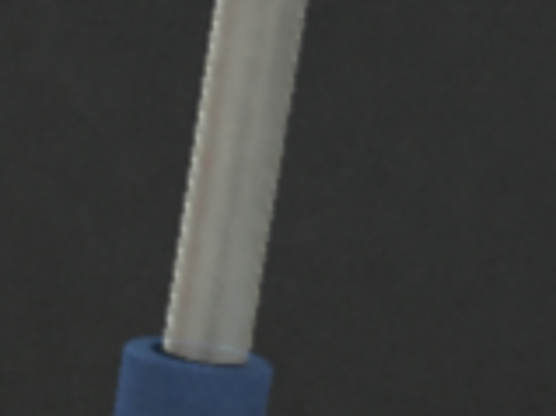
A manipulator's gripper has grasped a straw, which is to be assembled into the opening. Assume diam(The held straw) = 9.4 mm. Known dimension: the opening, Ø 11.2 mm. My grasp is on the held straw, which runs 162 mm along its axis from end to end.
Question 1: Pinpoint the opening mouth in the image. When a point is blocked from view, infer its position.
[198, 354]

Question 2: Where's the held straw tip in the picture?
[205, 353]

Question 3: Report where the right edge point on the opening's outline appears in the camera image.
[248, 362]

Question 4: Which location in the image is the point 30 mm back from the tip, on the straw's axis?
[247, 89]

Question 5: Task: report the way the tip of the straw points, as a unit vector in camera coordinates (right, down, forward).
[-0.13, 0.98, 0.18]

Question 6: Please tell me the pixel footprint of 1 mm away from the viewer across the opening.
1.7

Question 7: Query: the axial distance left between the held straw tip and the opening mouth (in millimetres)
0.2 mm

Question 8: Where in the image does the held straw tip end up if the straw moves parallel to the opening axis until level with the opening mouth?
[205, 355]
